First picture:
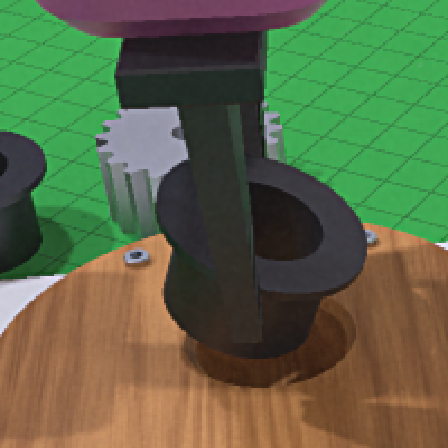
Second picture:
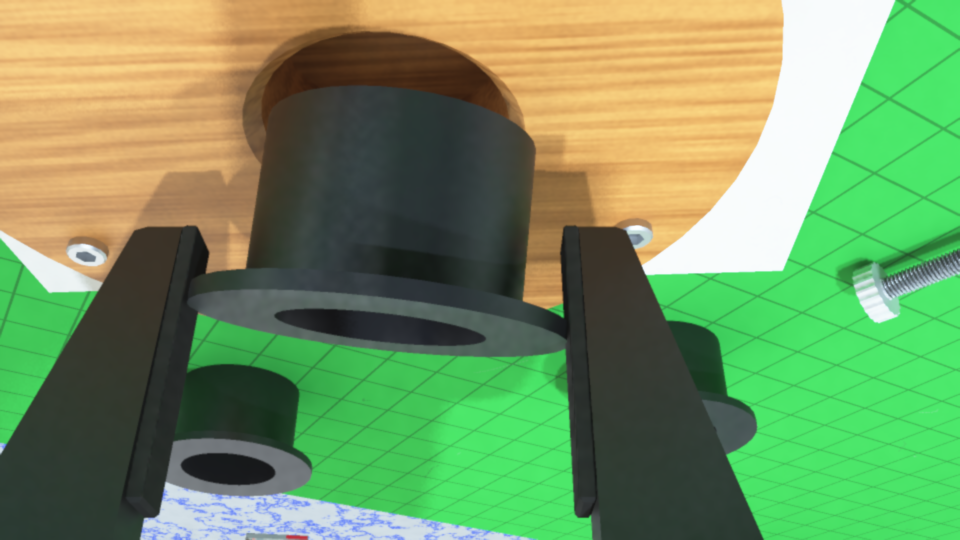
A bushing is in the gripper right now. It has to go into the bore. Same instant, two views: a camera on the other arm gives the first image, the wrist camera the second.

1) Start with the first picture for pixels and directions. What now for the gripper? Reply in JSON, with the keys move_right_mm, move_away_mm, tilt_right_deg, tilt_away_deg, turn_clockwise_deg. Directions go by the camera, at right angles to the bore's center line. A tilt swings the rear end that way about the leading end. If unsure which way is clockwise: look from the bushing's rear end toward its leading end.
{"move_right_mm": 5.6, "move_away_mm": -3.6, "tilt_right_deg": -19, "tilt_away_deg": 8, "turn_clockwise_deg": 0}
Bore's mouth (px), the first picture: (270,335)
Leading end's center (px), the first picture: (238,305)
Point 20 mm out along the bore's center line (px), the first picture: (259,251)
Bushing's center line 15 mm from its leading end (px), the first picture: (255,249)
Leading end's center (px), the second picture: (403,141)
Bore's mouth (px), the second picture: (385,137)
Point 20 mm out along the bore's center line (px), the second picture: (375,272)
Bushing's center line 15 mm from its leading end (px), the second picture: (388,266)
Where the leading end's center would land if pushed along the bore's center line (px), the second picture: (405,104)
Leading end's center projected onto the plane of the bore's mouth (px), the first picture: (241,328)

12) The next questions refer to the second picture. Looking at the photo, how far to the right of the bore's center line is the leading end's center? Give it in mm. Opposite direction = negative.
2.2

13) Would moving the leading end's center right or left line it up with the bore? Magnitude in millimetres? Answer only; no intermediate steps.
2.2 mm left

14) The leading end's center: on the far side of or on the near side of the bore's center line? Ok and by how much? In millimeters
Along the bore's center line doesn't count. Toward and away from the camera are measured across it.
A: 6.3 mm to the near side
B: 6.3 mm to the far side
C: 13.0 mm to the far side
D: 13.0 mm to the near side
A
